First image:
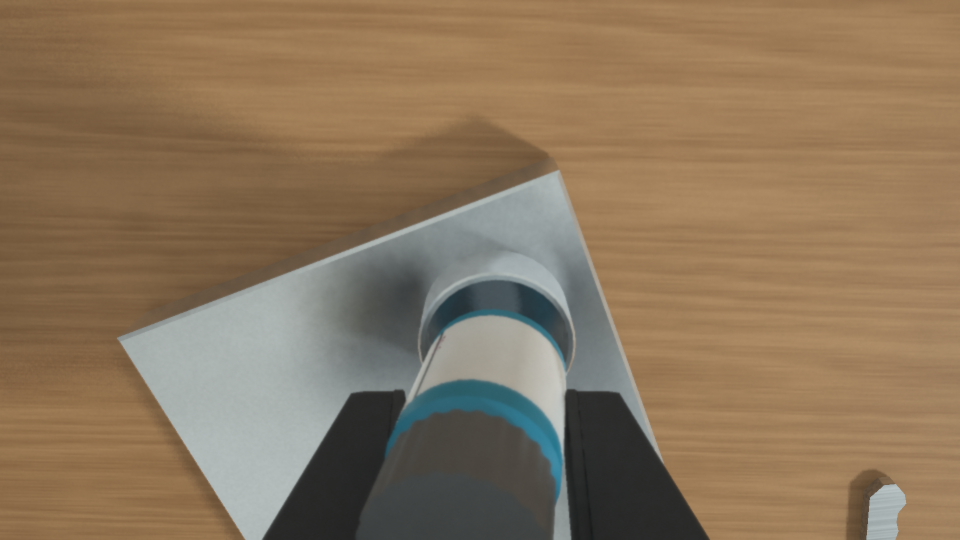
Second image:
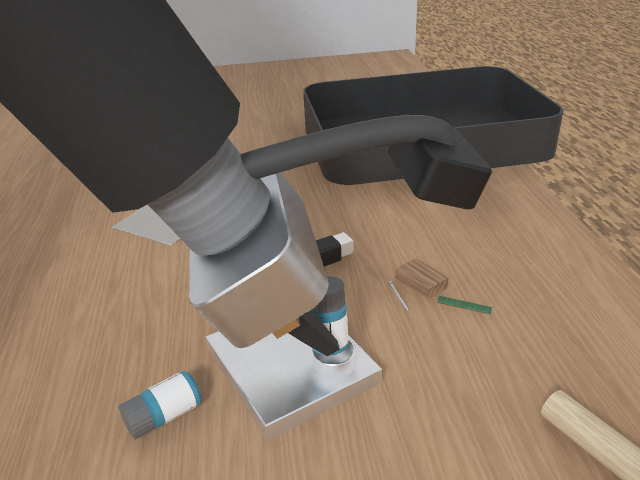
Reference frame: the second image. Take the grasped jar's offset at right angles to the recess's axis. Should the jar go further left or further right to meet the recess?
right
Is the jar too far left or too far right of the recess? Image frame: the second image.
left
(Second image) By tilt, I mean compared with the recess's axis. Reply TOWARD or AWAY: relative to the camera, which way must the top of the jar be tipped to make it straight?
TOWARD
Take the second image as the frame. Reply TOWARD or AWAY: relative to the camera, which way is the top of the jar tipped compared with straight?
AWAY
